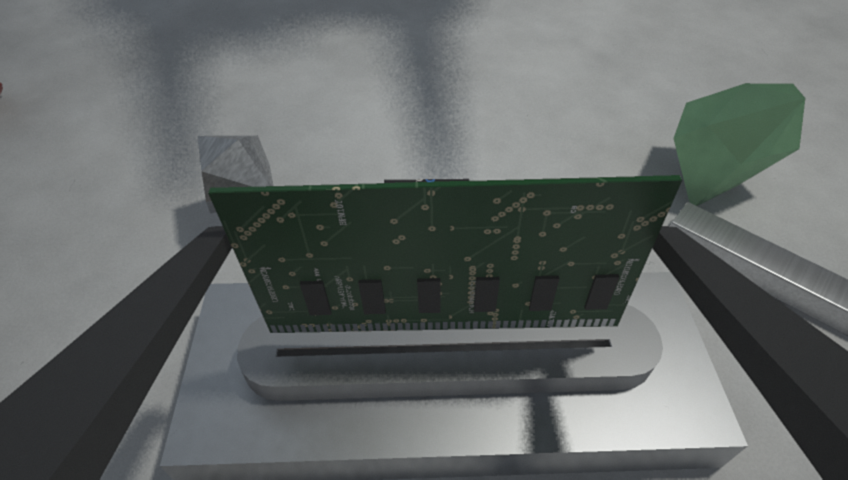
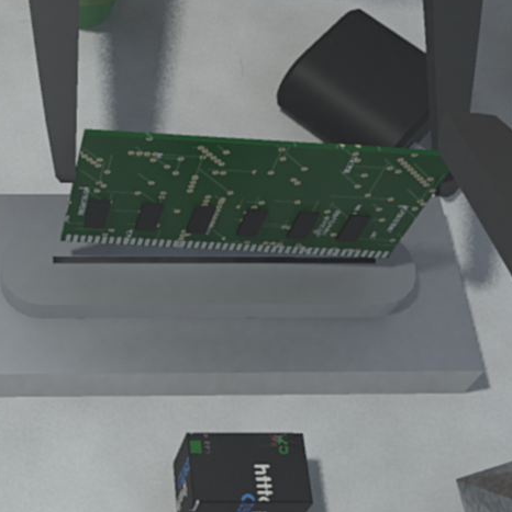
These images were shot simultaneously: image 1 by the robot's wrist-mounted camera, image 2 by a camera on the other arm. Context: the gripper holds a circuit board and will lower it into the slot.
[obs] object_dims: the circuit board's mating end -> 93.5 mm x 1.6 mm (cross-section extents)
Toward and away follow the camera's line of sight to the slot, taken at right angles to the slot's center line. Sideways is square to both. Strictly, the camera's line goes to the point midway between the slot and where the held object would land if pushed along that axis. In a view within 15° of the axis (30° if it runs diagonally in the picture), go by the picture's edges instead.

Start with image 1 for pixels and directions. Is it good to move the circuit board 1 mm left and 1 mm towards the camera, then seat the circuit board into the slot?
No. That move goes the wrong way. Swing the circuit board's top 2° right, pivoting on its leading end. Roll it 2° counterclockwise, as seen from its top. Shift the circuit board 1 mm right and 1 mm towards the camera. Then slide it straight in.
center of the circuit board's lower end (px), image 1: (442, 327)
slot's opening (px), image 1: (444, 347)
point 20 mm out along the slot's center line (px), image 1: (448, 307)
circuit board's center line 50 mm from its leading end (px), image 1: (442, 195)
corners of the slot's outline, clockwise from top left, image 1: (284, 349), (602, 339), (604, 346), (283, 355)
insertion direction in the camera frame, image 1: [0.00, 0.66, 0.75]
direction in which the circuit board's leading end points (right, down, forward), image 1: [0.04, 0.66, 0.75]
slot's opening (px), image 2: (216, 259)
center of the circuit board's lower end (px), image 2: (225, 247)
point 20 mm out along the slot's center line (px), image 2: (229, 224)
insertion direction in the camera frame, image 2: [-0.07, 0.56, 0.83]
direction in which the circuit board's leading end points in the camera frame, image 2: [-0.11, 0.56, 0.82]
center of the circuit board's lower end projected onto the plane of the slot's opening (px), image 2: (219, 262)
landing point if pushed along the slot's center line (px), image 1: (441, 344)
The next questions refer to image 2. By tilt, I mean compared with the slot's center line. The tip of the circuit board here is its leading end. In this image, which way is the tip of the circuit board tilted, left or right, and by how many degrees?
Left, 2 degrees
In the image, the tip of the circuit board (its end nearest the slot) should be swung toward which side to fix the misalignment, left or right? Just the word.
right
